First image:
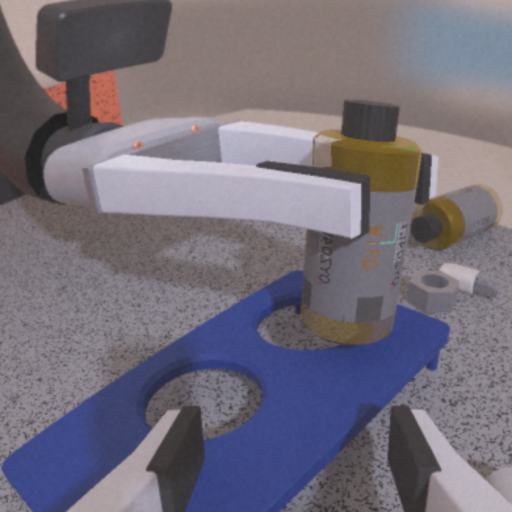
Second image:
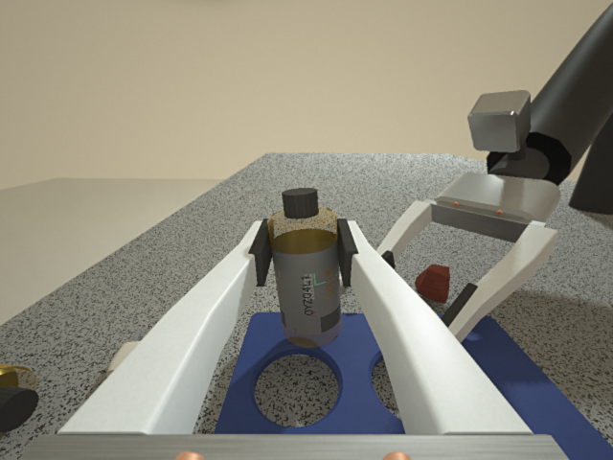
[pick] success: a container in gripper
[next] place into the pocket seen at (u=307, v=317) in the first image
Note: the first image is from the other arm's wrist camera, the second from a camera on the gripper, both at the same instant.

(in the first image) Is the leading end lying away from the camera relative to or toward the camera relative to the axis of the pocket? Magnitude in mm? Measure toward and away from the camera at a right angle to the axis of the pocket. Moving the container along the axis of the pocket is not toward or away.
23 mm toward
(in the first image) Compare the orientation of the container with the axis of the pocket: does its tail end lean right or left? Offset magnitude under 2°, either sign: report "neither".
Right
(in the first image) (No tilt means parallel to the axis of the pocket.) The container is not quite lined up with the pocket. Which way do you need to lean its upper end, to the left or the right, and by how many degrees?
To the left, 4.8°
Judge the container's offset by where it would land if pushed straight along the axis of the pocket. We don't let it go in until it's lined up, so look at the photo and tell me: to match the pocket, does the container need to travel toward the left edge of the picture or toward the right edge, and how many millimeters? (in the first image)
Toward the left edge, 16 mm
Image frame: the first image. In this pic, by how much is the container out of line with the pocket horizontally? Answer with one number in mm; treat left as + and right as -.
-16 mm
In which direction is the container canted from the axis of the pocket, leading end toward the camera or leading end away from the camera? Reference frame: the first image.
Toward
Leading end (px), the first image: x=346, y=323
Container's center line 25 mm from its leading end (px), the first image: x=353, y=265
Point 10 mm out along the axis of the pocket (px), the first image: x=307, y=298
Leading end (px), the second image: x=312, y=328
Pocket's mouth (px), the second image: x=296, y=379
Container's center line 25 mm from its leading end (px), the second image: x=309, y=293
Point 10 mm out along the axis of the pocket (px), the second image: x=296, y=366
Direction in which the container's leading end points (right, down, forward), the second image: [0.08, 0.93, 0.35]
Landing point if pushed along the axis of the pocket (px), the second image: x=312, y=342
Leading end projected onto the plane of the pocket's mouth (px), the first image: x=345, y=346
